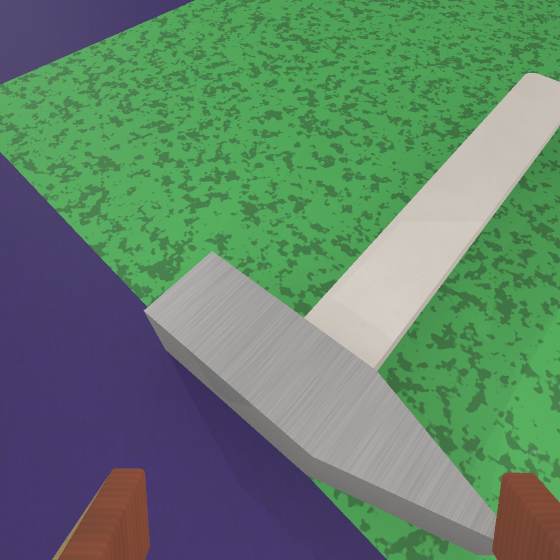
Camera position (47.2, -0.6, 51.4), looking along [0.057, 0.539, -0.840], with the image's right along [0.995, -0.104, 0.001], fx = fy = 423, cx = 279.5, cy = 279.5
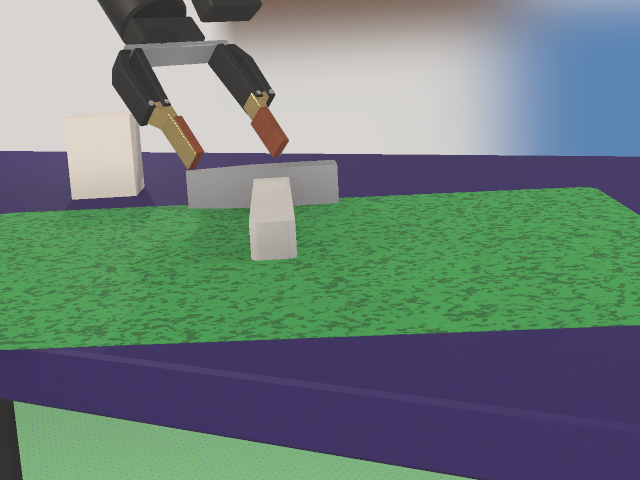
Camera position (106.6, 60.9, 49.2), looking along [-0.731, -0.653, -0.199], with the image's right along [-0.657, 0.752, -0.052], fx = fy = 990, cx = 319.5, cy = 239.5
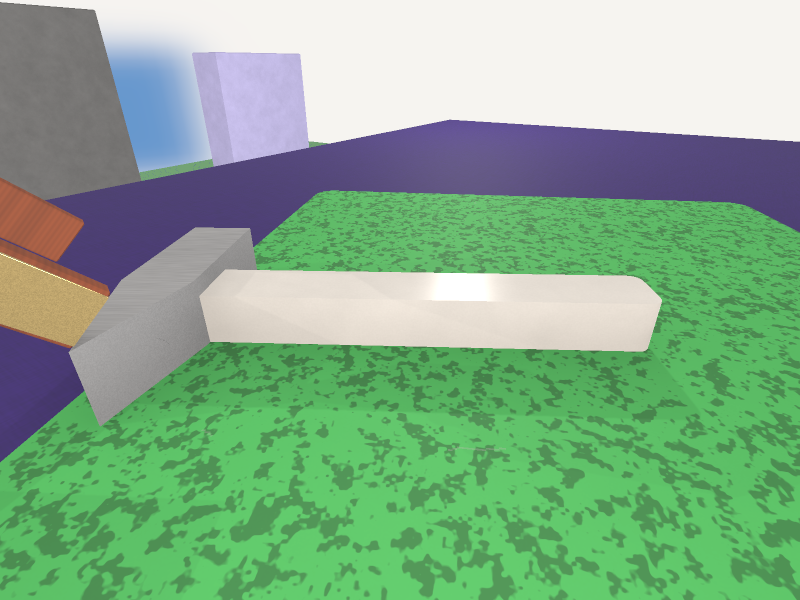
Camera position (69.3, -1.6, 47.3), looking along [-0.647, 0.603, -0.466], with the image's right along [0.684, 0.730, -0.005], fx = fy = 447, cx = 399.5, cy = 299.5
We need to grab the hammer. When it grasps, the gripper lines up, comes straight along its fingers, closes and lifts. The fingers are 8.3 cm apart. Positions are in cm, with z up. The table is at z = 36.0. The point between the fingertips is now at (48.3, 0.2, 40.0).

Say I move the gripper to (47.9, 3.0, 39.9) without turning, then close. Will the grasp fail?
Yes

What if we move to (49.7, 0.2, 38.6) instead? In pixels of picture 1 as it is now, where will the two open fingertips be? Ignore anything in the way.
(216, 506) and (527, 510)

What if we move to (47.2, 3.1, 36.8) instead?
(146, 423) and (392, 426)
